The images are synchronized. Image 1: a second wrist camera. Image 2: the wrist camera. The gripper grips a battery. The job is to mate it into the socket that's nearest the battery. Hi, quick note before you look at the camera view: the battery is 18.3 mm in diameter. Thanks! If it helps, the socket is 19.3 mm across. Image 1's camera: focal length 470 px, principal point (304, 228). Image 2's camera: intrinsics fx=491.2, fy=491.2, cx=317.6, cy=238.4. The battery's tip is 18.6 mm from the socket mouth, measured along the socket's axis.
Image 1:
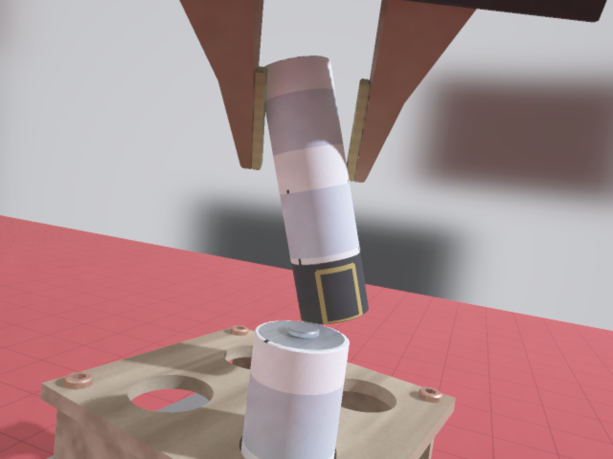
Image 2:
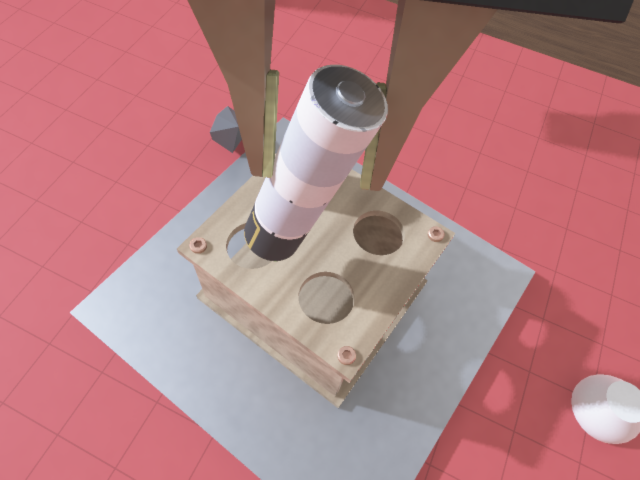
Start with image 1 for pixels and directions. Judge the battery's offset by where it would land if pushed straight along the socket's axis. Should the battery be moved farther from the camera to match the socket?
No
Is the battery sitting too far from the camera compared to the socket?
Yes
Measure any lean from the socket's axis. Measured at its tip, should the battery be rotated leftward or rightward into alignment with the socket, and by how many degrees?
Leftward, 16.1°
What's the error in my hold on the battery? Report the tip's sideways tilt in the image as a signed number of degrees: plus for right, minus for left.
16.1°
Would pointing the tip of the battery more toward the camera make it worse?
No
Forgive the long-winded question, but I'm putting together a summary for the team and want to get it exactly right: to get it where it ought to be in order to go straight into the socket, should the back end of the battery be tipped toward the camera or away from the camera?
Away
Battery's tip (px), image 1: (334, 313)
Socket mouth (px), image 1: (358, 394)
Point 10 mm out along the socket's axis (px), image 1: (364, 356)
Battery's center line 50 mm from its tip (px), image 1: (304, 125)
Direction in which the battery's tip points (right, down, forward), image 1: [0.16, 0.98, 0.09]
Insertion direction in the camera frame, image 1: [-0.12, 0.99, 0.09]
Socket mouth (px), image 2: (253, 244)
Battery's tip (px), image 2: (271, 235)
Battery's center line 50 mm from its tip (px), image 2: (325, 139)
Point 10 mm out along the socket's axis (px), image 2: (251, 230)
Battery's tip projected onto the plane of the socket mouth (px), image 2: (273, 262)
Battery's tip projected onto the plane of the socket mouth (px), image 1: (326, 380)
